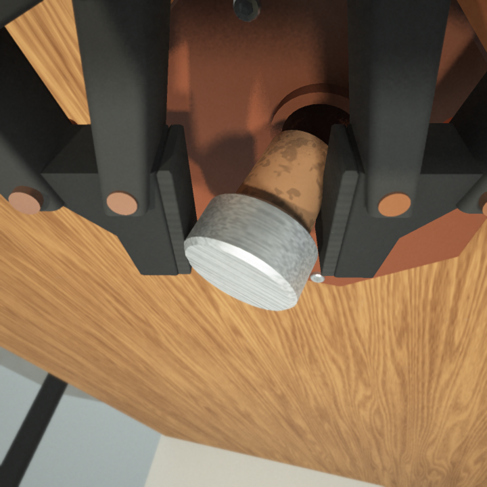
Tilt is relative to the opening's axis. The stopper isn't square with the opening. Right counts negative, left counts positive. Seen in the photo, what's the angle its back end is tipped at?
13°
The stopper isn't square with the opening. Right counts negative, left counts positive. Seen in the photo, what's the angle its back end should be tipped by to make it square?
-13°
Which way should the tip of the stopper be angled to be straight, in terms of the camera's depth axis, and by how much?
Away from the camera, 8°
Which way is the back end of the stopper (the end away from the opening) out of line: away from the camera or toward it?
Away from the camera
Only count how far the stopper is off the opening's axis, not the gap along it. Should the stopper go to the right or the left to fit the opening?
It should go to the right.
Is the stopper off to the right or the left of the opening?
It's off to the left.
